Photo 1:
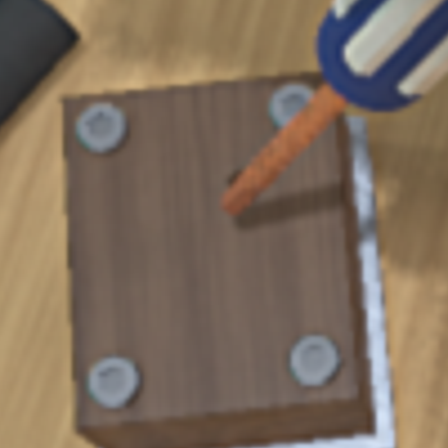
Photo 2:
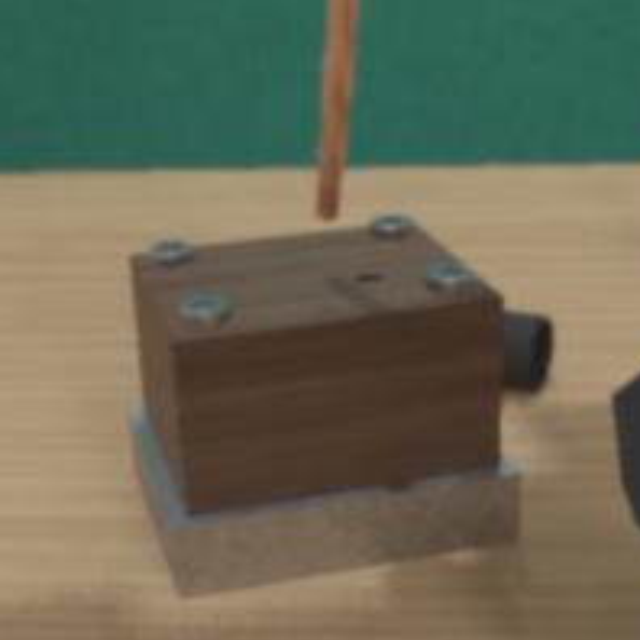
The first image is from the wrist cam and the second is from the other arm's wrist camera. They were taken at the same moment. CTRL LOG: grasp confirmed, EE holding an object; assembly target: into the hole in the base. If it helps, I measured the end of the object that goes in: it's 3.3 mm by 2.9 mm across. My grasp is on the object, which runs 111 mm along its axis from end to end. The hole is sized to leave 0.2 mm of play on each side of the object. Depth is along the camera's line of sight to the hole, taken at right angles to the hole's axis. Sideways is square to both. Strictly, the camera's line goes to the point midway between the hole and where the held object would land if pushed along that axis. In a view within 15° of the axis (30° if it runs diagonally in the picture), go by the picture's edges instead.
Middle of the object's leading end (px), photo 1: (232, 203)
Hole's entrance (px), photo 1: (243, 184)
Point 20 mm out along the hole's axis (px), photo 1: (219, 134)
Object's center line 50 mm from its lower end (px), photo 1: (367, 62)
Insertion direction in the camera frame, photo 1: [0.00, 0.29, 0.96]
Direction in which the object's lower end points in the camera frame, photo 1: [-0.40, 0.29, 0.87]
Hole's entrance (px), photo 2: (367, 276)
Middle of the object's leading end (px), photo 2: (327, 215)
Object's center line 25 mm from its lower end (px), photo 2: (339, 54)
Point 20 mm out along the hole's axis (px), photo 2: (364, 132)
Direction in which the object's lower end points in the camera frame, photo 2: [-0.03, 0.66, 0.75]
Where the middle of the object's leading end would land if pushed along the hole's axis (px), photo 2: (329, 280)
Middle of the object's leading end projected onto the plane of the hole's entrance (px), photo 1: (242, 224)
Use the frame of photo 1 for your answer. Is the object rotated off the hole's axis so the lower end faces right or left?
Left
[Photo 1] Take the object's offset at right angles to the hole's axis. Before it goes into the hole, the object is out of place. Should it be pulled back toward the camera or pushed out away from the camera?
Pushed out
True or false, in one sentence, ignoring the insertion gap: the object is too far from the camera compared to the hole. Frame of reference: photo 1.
False, it is not too far from the camera.
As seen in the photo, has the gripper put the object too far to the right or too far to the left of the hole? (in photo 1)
It has put it too far to the left.
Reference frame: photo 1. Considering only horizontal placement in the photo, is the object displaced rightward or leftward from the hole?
It's displaced leftward.
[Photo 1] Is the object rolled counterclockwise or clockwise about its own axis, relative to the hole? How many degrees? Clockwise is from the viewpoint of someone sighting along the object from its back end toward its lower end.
Can't tell exactly from this view: probably between 10° clockwise and 31° counterclockwise. I'd look again from closer, or from another side.
